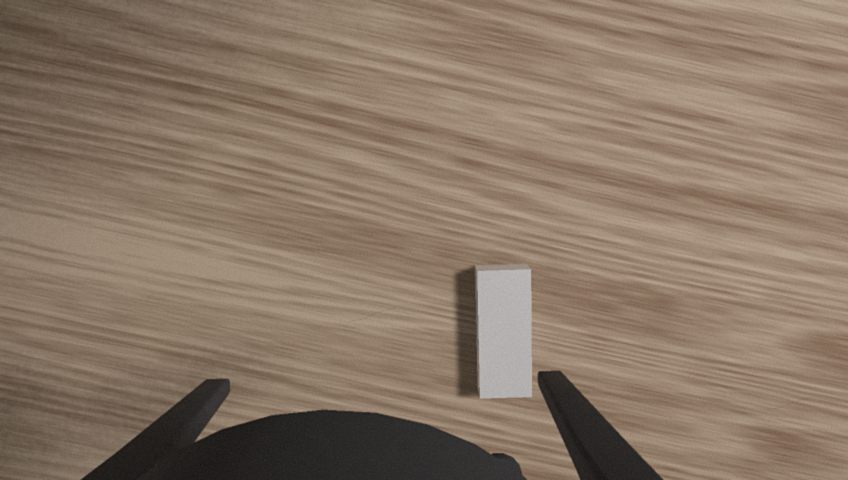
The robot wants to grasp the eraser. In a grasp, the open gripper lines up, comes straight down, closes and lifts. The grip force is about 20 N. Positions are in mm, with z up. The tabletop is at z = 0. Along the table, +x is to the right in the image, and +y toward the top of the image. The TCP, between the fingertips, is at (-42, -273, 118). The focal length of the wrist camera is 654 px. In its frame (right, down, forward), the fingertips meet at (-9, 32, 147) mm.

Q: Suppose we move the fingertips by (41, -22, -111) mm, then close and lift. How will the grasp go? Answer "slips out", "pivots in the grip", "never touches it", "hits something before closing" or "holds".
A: holds

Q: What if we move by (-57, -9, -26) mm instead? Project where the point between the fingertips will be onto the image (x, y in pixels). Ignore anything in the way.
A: (174, 378)

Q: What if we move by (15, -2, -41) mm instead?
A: (445, 336)
